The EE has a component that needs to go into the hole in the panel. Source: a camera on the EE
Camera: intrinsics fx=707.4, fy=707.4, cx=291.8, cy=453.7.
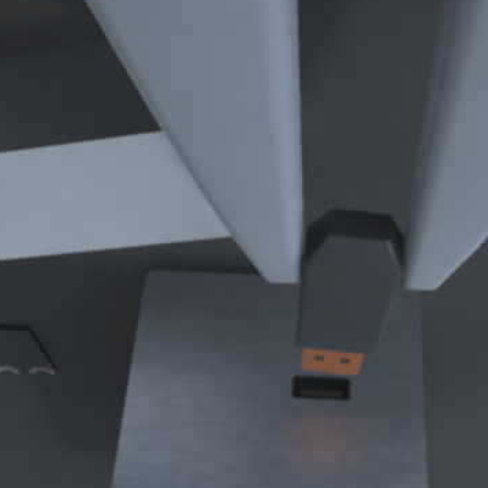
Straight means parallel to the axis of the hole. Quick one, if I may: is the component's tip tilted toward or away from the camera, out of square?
Away
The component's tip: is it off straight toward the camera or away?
Away, by 3°.
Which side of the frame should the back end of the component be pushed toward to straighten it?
Left
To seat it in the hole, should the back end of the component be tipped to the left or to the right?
left
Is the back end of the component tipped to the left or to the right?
right
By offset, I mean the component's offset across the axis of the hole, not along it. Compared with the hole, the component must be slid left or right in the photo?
Left
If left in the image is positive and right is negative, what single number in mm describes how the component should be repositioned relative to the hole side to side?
+1.3 mm
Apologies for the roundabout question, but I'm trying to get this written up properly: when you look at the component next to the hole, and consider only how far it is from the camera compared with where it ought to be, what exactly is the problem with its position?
It's too close to the camera
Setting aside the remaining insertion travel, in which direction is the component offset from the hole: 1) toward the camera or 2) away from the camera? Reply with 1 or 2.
1
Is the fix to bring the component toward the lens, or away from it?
Away from the lens, 1.5 mm.
